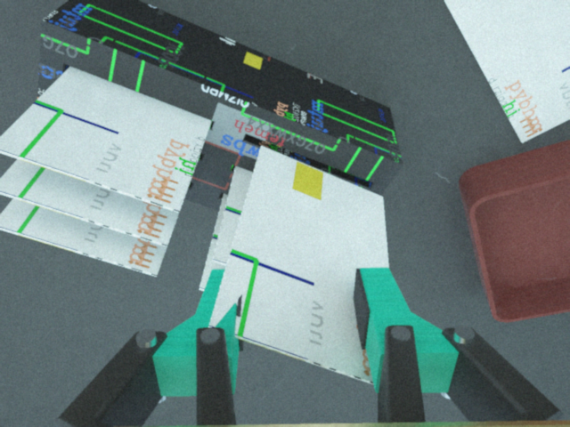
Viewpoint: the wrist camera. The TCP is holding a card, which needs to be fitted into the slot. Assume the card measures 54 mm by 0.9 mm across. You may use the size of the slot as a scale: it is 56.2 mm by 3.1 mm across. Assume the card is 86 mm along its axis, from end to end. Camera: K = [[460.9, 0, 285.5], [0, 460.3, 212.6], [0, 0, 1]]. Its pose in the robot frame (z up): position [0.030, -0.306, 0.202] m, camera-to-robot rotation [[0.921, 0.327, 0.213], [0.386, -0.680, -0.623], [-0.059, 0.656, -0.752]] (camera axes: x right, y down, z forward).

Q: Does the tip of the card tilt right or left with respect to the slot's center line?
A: Right
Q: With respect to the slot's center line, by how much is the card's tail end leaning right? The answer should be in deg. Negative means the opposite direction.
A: -3
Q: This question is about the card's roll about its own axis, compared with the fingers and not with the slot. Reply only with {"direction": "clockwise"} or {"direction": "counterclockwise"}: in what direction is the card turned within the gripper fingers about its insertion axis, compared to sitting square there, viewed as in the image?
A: {"direction": "clockwise"}
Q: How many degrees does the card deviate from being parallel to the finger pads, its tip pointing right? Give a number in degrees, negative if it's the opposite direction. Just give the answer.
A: 7
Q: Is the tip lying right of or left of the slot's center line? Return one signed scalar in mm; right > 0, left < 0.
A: 5
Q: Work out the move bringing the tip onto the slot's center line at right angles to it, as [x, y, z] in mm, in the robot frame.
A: [-5.5, -0.6, 0.0]
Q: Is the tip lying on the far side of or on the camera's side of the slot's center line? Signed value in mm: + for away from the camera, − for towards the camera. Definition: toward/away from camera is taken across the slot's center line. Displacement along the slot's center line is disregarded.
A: 2
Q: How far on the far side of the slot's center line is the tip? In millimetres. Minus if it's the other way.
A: 2
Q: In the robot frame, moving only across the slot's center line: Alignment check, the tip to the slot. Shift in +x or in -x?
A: -x
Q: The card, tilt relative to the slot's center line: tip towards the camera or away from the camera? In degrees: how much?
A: 1° away
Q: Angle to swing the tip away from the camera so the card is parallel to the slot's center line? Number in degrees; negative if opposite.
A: -1
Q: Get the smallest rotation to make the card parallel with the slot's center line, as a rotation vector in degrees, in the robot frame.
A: [0, 3, 0]
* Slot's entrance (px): [310, 163]
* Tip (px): [323, 172]
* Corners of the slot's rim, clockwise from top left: [246, 134], [373, 183], [369, 189], [243, 141]
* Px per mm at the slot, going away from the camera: 2.0
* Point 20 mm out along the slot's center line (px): [309, 193]
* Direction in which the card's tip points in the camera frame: [0.11, -0.64, 0.76]
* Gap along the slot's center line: 4 mm
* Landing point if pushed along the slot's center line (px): [323, 166]
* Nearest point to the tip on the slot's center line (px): [310, 168]
